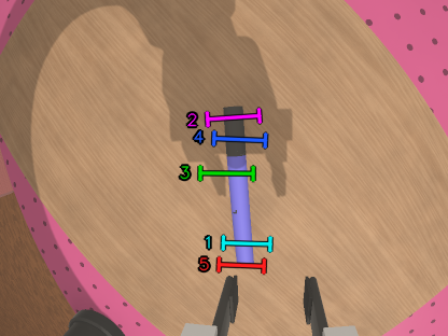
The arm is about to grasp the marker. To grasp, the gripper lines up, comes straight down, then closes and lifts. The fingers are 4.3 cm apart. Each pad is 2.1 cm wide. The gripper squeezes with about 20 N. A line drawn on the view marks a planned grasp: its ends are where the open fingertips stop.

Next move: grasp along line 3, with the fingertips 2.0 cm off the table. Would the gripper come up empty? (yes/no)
yes
